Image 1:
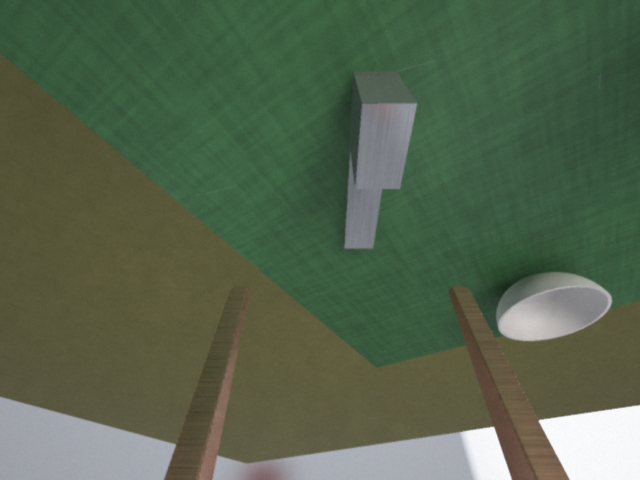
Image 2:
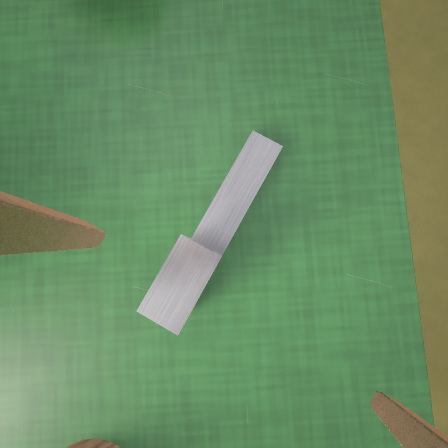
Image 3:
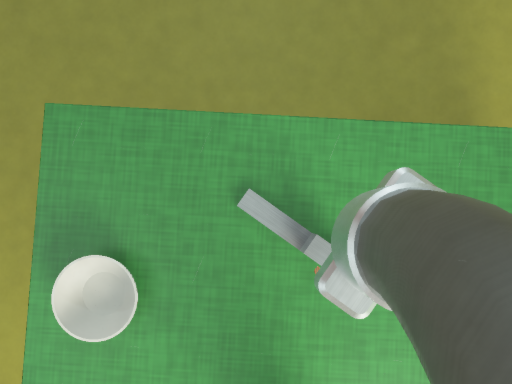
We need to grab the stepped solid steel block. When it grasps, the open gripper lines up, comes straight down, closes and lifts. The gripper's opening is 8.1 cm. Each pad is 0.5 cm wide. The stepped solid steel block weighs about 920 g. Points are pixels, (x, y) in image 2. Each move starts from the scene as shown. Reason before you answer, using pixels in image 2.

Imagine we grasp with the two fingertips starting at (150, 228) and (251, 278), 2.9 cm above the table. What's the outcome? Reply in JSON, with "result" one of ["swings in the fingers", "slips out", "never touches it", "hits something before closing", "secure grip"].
Way in: clear.
The fingers overlap it by 3.1 cm from their tips.
Width at the pads: 2.8 cm
Once gripped, the pads press on it head-on.
Weight: about 920 g
Center of mass: (201, 253), 0.0 cm horizontally from the middle of where it's gripped
The pads can hold that.
Answer: {"result": "secure grip"}

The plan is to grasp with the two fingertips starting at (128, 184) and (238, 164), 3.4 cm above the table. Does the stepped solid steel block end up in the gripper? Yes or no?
Way in: clear.
Between the pads: nothing. They close 2.3 cm short of it.
Answer: No

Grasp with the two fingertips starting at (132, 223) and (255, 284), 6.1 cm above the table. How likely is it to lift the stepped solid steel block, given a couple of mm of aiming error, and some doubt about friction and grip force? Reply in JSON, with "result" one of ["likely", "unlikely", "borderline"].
Way in: clear.
Between the pads: nothing. They close 0.2 cm short of it.
Answer: {"result": "unlikely"}
